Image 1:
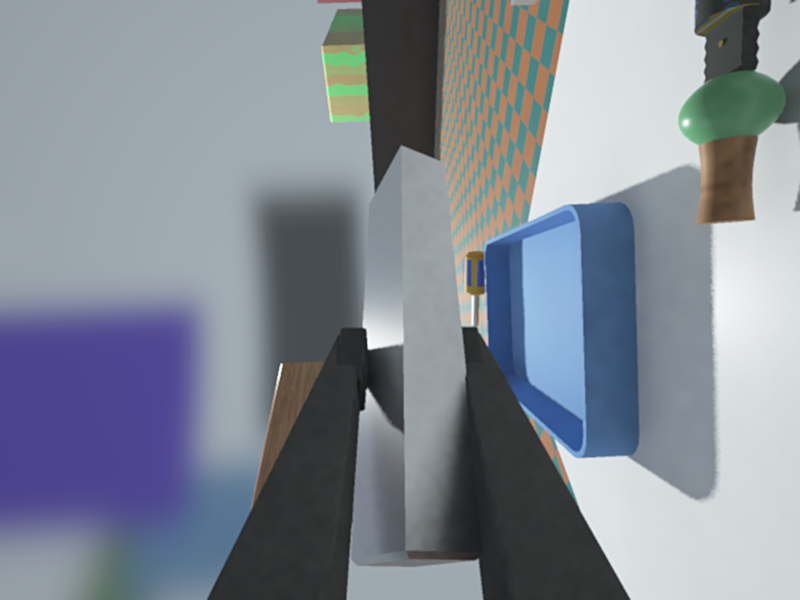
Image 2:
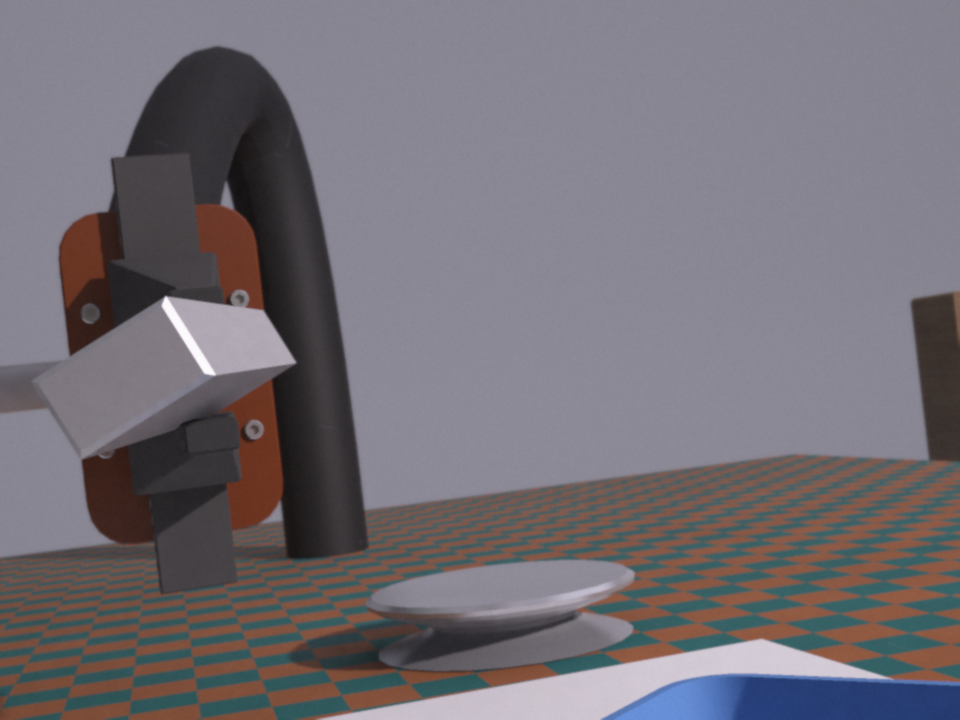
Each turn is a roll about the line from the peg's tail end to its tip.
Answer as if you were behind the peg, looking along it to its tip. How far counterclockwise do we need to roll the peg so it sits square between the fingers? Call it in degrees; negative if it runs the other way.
26
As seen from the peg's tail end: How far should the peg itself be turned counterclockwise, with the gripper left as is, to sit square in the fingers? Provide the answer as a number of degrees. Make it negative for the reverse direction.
26
